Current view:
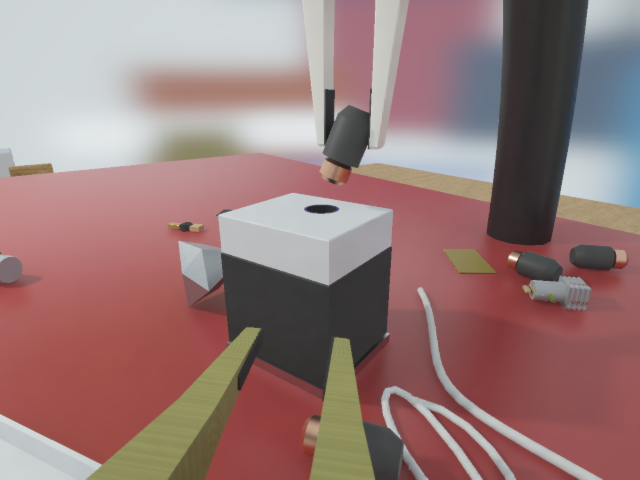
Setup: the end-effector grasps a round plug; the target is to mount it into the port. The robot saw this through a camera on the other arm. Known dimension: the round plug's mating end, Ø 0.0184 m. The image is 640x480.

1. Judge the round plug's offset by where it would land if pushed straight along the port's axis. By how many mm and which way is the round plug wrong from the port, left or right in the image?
6.2 mm right

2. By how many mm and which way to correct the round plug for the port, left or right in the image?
6.2 mm left

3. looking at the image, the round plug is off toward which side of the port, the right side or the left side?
the right side

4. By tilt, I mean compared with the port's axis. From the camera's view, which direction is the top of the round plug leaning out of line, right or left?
Right
